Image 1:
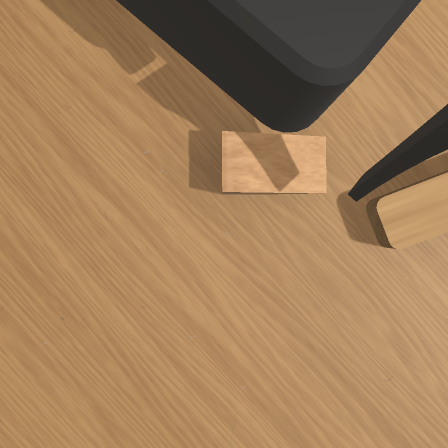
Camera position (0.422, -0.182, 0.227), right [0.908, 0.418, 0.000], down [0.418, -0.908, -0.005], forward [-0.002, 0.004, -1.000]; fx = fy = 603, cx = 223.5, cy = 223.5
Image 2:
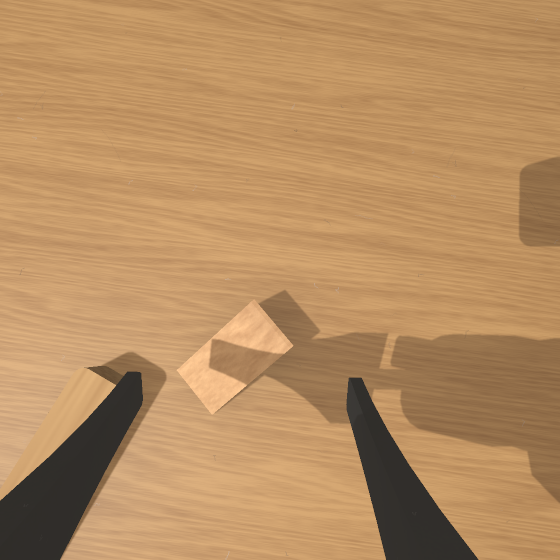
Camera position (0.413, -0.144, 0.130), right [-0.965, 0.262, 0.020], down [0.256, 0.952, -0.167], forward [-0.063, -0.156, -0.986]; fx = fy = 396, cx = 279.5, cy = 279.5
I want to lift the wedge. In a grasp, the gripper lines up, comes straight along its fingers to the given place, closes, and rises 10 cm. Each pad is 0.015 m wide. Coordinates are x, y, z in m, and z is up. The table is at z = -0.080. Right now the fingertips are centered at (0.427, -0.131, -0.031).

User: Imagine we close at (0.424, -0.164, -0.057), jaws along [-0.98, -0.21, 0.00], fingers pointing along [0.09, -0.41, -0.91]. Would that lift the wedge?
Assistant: No
